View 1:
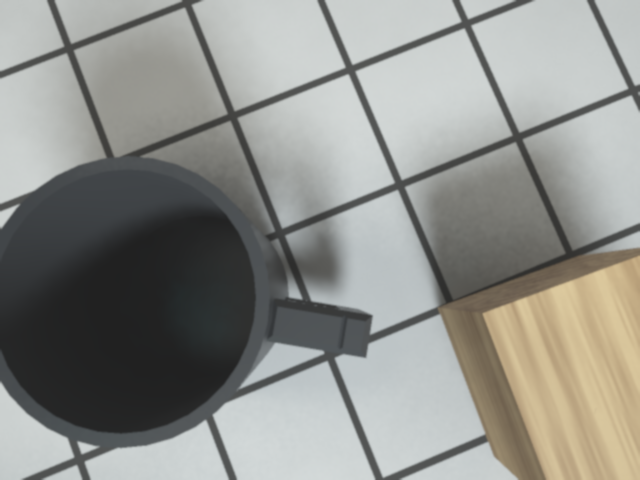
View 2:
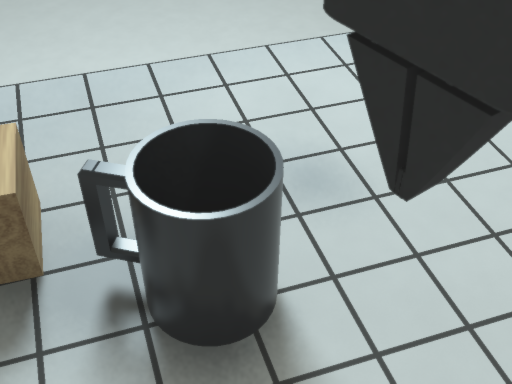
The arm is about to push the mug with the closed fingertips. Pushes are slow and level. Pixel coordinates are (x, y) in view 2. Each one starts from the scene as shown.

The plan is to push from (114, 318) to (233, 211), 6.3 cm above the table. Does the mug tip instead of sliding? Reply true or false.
false

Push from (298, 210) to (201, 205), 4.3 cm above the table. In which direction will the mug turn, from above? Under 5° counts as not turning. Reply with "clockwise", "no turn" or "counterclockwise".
counterclockwise
